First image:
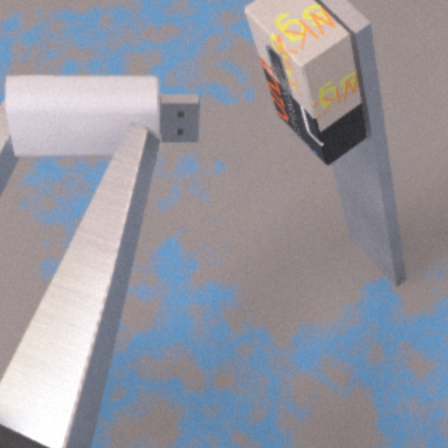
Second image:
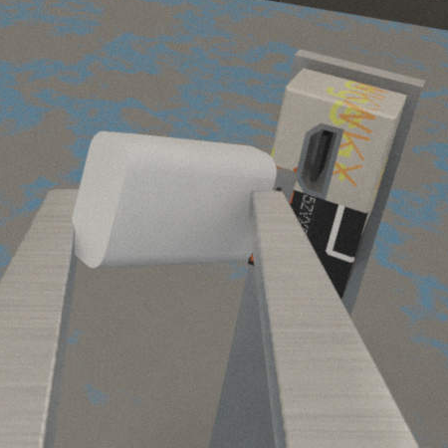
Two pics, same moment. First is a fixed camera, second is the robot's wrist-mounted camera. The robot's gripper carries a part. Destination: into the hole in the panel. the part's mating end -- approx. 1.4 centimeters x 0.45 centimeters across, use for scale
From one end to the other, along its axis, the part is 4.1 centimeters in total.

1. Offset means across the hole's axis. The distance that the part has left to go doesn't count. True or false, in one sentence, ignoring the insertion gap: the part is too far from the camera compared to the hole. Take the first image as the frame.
True, it is too far from the camera.
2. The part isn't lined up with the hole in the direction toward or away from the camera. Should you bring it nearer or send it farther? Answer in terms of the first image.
Nearer
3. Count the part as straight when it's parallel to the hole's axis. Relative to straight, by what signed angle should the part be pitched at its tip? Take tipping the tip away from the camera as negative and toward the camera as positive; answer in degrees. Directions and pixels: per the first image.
-5°
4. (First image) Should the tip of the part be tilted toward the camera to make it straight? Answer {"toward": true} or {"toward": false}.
{"toward": false}
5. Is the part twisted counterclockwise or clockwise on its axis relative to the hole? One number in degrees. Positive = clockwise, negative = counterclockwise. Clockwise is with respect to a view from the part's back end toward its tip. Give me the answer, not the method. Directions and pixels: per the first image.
-4
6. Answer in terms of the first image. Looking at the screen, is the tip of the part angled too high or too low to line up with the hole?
Too low
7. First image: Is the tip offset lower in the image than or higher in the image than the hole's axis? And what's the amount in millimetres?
Higher, 1.3 mm
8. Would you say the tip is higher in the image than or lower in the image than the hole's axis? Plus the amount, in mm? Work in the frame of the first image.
Higher, 1.3 mm
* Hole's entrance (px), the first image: (278, 68)
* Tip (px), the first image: (198, 115)
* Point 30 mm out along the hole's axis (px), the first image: (176, 137)
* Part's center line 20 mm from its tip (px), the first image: (110, 116)
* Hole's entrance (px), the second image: (317, 160)
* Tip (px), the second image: (279, 204)
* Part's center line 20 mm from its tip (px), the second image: (200, 202)
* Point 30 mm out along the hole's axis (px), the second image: (275, 226)
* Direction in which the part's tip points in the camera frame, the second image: [0.78, 0.07, 0.62]
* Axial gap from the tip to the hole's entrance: 22.7 mm
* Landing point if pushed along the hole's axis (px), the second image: (310, 158)
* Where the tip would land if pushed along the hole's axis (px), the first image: (274, 64)
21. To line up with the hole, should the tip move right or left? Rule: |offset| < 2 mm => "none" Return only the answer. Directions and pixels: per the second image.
none
